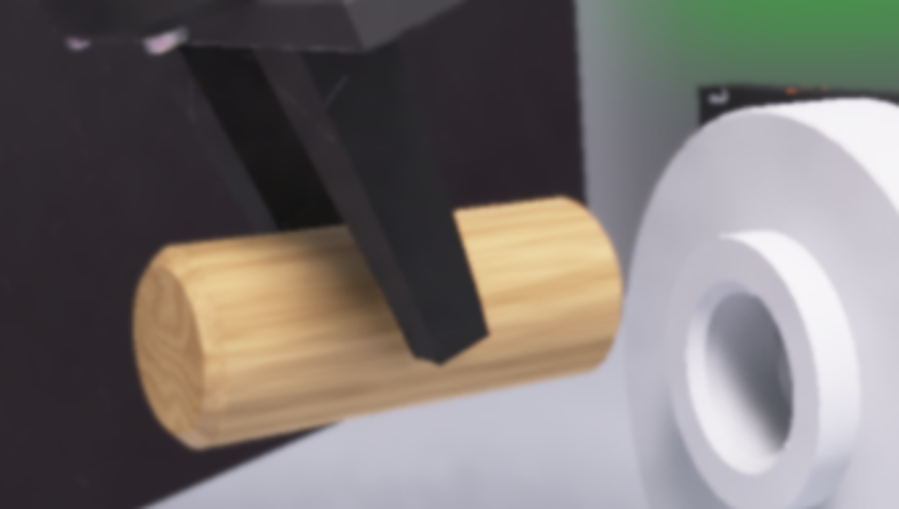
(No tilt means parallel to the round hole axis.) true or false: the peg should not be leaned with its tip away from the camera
true
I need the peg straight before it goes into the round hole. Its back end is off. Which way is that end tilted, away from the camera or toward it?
Toward the camera.
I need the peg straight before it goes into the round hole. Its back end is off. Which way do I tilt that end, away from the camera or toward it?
Away from the camera.
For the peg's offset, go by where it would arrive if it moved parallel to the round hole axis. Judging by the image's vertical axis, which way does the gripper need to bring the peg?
Down
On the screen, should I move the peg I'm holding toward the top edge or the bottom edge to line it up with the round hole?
bottom
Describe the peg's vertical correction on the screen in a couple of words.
Move it down
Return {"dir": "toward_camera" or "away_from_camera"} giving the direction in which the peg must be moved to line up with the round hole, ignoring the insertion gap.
{"dir": "away_from_camera"}
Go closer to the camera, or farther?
Farther.
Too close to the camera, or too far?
Too close.
